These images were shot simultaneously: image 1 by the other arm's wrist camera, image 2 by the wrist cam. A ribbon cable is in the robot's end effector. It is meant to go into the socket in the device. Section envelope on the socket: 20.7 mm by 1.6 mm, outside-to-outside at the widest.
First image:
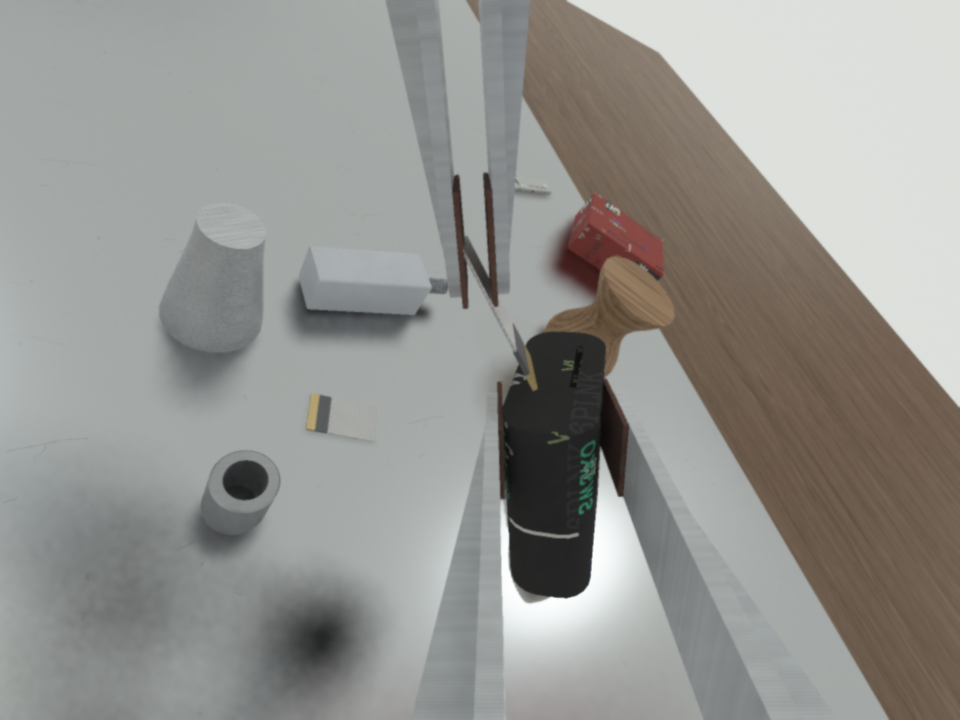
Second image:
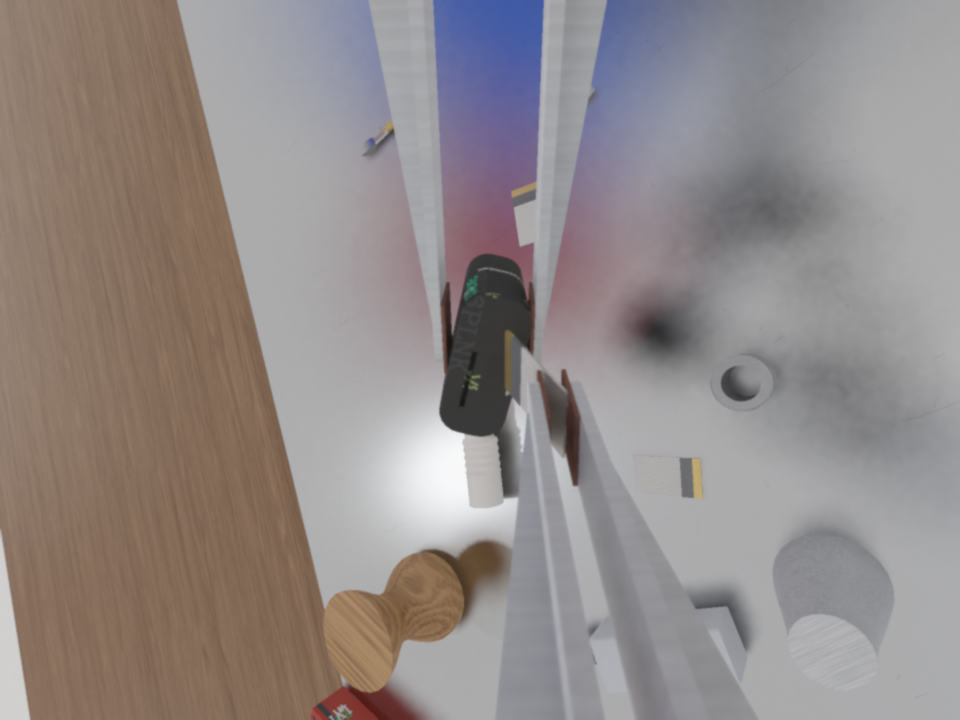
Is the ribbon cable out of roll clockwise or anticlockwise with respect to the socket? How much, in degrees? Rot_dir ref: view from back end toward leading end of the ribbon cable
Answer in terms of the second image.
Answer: Anticlockwise, 16 degrees
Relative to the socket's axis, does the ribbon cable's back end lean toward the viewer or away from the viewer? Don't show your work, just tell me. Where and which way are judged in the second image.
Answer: Away
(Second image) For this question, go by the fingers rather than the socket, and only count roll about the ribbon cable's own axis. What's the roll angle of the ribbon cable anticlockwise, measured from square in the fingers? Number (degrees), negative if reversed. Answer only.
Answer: -2
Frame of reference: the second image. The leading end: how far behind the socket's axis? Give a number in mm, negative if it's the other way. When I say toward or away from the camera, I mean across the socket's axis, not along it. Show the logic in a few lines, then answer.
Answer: The second image: leading end at (506, 360), socket at (467, 381)
The first image: leading end at (531, 372), socket at (576, 365)
Let g be the gap along the axis, d the offset away from the second image's camera, and s the offset to the right in the second image
s ≈ 11.9 mm
In the second image it looks -7.3 mm out along the axis: 0.45 g + 0.89 d - 0.07 s = -7.3
In the first image it looks -1.9 mm out along the axis: 0.87 g + 0.49 d - 0.07 s = -1.9
Solving: g = 4.0 mm, d = -9.3 mm
Answer: -9.3
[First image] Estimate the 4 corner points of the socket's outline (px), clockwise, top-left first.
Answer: (576, 346), (583, 346), (576, 387), (569, 386)
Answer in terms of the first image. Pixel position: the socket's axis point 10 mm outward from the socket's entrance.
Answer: (577, 330)
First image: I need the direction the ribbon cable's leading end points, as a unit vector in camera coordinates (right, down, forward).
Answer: [0.46, 0.83, 0.31]
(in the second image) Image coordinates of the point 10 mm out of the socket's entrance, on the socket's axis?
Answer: (466, 396)
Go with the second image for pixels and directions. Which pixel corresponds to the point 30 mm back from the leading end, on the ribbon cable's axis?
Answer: (557, 417)
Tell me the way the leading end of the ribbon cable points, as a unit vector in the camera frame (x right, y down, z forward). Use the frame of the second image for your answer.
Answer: [-0.39, -0.49, 0.78]
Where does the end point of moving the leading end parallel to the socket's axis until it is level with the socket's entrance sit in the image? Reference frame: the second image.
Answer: (506, 354)
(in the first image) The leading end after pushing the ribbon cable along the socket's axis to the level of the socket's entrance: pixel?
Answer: (532, 387)
